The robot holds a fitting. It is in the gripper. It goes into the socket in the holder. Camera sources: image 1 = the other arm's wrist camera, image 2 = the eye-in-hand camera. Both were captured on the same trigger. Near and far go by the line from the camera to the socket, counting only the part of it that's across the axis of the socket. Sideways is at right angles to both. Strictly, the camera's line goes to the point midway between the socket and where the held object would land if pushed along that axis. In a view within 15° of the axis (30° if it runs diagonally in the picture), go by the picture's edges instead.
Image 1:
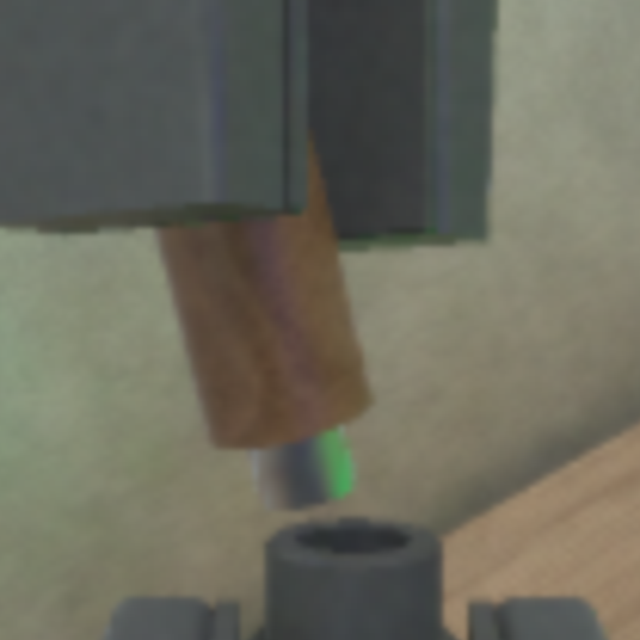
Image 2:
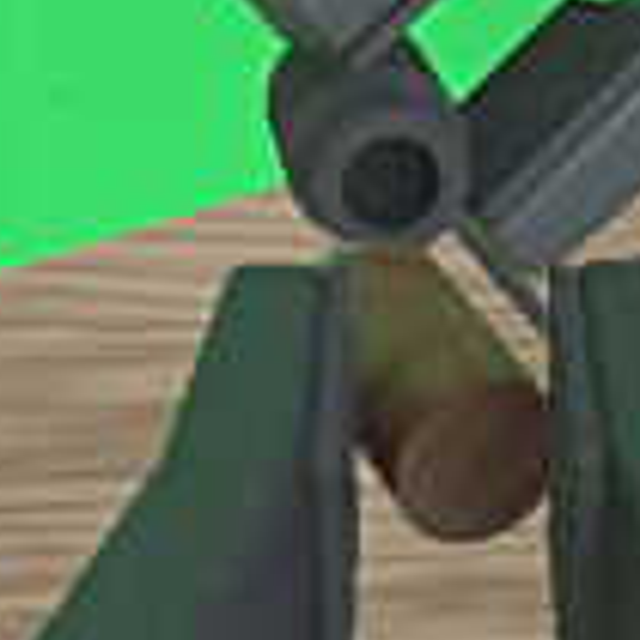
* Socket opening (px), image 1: (353, 538)
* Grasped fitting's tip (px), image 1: (309, 493)
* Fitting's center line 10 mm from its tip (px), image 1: (275, 359)
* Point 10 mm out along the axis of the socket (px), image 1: (353, 391)
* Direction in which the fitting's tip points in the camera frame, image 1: [0.23, 0.96, 0.17]
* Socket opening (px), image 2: (392, 185)
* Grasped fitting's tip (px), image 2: (347, 280)
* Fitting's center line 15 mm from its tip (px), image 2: (420, 379)
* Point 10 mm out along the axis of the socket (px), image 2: (413, 229)
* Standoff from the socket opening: 1.4 mm
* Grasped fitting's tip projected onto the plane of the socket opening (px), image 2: (344, 274)
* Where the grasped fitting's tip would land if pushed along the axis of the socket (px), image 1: (309, 512)

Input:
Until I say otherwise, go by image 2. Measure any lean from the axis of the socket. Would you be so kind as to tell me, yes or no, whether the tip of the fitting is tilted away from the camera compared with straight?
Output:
No

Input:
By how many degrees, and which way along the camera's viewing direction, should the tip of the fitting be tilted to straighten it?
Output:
11° away from the camera

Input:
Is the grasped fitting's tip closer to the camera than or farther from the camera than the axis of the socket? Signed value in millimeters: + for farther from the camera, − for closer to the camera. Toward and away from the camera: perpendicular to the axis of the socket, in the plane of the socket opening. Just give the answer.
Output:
5.1

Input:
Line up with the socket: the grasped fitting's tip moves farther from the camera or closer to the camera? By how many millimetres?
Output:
5.1 mm closer

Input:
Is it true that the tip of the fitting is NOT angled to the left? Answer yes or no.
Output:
no

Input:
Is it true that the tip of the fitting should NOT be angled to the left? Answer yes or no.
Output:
yes

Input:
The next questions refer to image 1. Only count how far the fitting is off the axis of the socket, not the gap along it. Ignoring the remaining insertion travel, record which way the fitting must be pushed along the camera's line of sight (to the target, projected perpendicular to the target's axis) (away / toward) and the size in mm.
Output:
Toward, 7.2 mm

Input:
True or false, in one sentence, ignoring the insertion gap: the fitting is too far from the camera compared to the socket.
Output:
True, it is too far from the camera.
